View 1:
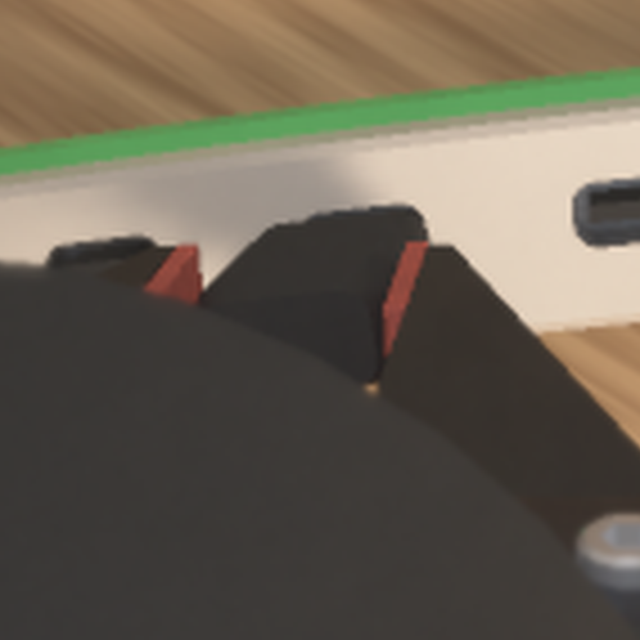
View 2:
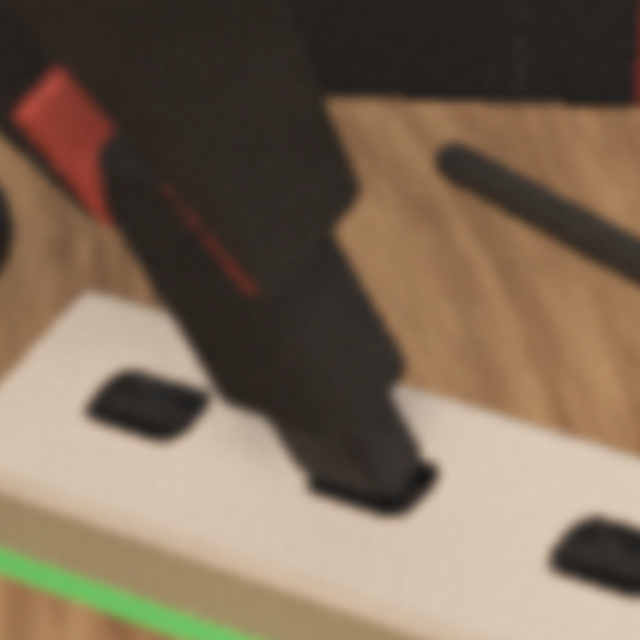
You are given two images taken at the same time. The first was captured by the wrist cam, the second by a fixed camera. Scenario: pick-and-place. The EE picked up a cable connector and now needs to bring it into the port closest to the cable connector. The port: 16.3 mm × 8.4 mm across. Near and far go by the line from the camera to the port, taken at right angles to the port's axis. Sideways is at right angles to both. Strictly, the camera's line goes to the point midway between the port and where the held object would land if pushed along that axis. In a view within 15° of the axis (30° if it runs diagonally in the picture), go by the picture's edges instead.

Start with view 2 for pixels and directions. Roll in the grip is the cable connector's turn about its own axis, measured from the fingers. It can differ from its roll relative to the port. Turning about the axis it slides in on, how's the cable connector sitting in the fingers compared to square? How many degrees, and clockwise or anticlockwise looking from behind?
6 degrees anticlockwise
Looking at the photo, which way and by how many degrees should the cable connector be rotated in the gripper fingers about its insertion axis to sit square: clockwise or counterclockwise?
clockwise, 6°
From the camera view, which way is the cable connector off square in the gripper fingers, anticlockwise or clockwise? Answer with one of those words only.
anticlockwise
